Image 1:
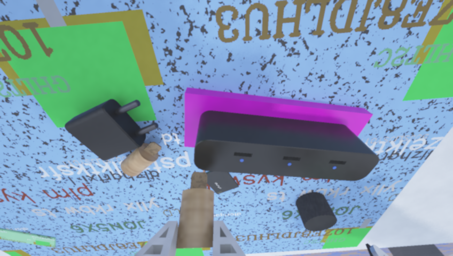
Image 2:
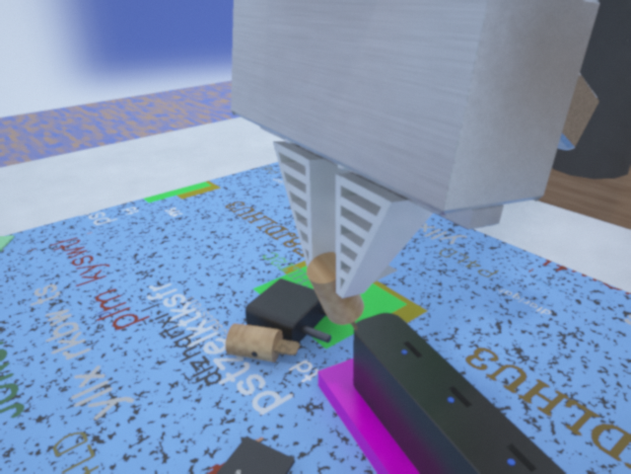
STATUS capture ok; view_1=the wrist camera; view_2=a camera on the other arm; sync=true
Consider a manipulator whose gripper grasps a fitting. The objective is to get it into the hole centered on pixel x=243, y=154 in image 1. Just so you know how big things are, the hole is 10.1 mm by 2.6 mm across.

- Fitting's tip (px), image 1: (199, 172)
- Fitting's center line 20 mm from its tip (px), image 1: (197, 210)
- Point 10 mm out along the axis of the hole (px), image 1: (245, 168)
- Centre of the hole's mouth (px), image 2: (412, 349)
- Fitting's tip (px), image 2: (352, 325)
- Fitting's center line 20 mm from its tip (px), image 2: (338, 294)
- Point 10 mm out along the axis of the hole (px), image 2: (414, 329)
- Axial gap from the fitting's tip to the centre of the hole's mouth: 1.6 mm
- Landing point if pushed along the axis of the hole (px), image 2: (352, 328)
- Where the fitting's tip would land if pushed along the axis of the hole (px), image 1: (199, 170)

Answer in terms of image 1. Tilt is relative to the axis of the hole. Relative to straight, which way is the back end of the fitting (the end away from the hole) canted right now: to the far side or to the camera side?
Far side

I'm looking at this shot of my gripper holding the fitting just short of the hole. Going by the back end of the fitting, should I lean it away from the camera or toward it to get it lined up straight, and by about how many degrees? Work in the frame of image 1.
Toward the camera, 21.3°

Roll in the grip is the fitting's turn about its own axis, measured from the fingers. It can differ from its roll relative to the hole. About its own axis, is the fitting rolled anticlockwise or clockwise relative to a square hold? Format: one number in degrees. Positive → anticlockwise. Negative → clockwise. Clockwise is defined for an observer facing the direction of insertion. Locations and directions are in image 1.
-8.4

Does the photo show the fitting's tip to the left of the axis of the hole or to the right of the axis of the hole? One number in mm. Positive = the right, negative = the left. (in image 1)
-24.3

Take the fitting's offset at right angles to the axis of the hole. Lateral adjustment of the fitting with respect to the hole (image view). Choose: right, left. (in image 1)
Right

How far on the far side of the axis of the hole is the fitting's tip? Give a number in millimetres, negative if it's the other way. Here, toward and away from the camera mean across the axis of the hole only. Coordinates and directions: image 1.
11.6

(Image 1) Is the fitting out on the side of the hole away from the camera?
Yes

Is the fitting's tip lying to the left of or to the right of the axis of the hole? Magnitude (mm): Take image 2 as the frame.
24.8 mm left
